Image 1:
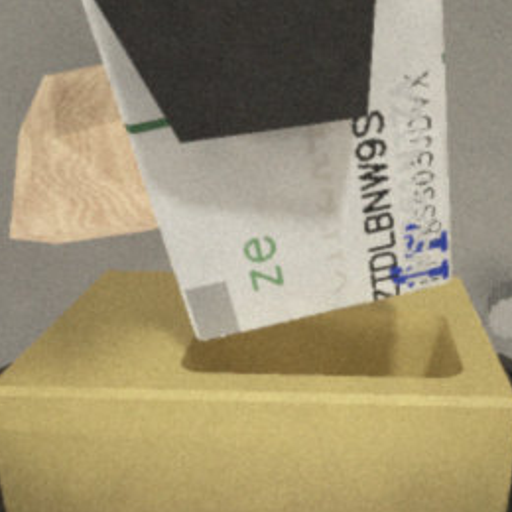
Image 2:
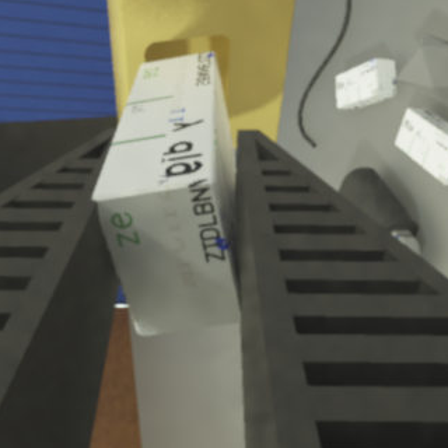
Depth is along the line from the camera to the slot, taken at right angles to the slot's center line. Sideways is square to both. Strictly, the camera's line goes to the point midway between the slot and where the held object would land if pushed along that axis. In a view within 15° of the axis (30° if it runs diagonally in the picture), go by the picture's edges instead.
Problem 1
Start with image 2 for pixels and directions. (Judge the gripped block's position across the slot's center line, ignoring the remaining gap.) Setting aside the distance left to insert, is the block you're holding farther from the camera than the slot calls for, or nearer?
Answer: Nearer

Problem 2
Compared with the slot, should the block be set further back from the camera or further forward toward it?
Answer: Further back

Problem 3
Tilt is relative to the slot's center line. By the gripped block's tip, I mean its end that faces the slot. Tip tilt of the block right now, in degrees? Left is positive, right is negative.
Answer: -13°

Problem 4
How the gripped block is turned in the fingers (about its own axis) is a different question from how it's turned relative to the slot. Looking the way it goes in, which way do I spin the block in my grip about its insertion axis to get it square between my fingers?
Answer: Clockwise

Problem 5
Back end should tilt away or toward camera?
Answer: away

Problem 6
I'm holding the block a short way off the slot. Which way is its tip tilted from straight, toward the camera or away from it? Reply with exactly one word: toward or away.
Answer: away

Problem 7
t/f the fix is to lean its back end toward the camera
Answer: false

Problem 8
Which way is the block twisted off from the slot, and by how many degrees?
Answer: Counterclockwise, 11°

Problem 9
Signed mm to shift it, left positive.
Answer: -1.3 mm

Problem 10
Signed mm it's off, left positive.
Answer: 1.3 mm

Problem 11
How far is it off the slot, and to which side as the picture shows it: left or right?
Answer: 1.3 mm to the left
